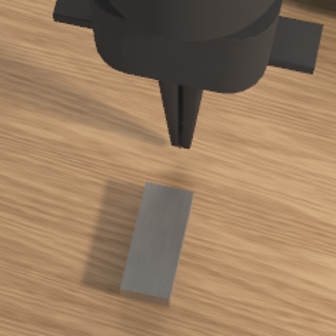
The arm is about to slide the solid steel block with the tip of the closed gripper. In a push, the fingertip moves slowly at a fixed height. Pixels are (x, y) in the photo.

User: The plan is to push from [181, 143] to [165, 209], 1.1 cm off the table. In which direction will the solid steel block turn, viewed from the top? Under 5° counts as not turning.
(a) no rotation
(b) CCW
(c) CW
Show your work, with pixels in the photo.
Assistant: In the photo, it goes mostly down.
The center of mass is at [157, 244].
The push's line passes through the center of mass.
Pushing down, through the center of mass, slides it with almost no turn.
Answer: a
